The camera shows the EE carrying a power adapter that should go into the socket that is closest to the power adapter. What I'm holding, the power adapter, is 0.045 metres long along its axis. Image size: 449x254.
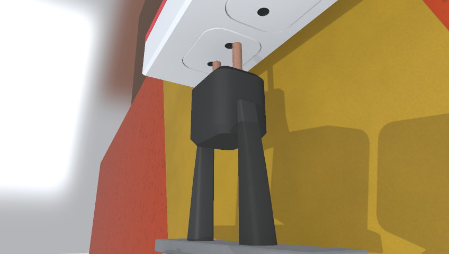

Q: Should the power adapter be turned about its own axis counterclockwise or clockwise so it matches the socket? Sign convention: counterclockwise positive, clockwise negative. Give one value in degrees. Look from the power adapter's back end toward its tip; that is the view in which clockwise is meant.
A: 1
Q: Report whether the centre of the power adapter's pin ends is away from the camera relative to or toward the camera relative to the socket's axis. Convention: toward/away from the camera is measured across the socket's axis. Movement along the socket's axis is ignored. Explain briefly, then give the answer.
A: Tip at (226, 53), socket at (220, 55)
Gap along the axis ≈ 2.8 mm
Pushed straight in, it lands at (226, 48)
Its miss has a component of 6.8 px toward the camera
Scale that way ≈ 1.14 px/mm
Offset = 6.8 / 1.14 = 6.0 mm
Answer: toward
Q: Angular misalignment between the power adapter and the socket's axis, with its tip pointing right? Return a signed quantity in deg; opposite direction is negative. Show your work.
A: Tip at (226, 53)
30 mm back along its center line: (226, 111)
If it were straight, that would be at (226, 110)
The difference has a component of 0.2 px right
At about 2.2 px/mm, that's 0.2 / 2.2 = 0.1 mm
Its back end leans asin(0.1 / 30) = 0° that way
Answer: 0
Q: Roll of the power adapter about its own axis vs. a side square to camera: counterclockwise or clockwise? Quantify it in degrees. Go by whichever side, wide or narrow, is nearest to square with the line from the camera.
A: clockwise, 31 degrees
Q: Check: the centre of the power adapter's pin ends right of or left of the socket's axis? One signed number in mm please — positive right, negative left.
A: 3.0
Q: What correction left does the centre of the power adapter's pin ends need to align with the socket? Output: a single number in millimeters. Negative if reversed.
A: 3.0
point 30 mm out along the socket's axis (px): (220, 109)
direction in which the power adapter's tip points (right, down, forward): [-0.01, -0.95, 0.30]
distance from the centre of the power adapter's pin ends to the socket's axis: 6.7 mm
